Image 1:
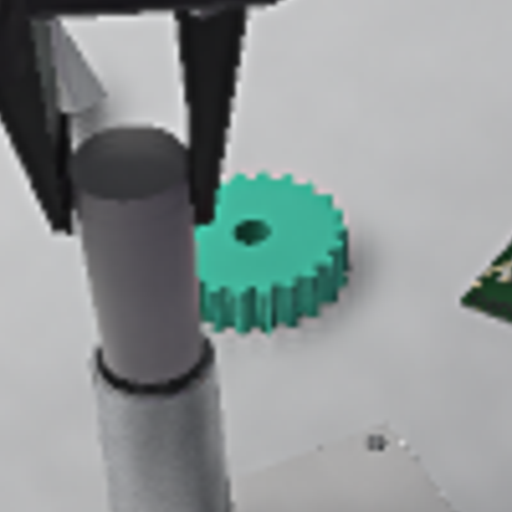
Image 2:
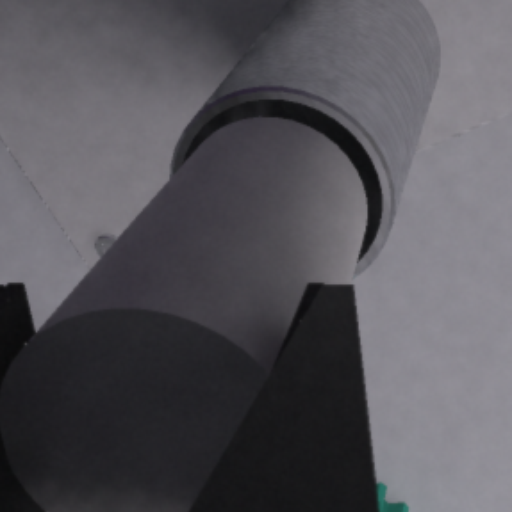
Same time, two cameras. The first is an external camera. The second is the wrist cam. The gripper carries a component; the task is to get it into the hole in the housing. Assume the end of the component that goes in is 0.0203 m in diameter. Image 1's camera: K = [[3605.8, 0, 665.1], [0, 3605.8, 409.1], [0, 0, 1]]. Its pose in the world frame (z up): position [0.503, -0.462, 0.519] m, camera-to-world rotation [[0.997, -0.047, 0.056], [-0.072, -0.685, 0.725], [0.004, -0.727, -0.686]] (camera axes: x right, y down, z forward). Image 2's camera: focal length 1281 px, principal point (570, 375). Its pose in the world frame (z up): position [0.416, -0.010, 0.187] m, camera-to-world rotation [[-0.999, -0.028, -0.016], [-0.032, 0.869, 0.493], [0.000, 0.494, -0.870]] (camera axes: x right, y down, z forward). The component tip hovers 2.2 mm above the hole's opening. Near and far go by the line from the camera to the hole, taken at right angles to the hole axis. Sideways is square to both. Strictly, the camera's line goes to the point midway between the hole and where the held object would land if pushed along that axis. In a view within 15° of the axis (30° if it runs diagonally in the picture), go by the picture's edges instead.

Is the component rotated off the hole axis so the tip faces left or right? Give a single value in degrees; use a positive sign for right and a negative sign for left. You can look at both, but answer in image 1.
0.0
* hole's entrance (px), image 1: (152, 358)
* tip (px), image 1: (152, 349)
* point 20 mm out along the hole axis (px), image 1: (142, 277)
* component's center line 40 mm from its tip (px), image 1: (131, 184)
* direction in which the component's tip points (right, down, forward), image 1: [0.00, 0.73, 0.69]
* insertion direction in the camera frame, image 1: [0.00, 0.73, 0.69]
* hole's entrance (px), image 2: (282, 196)
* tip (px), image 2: (275, 205)
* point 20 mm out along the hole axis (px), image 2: (238, 279)
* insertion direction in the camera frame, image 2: [0.00, -0.49, 0.87]
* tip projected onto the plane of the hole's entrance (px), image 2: (280, 197)
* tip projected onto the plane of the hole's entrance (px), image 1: (153, 357)
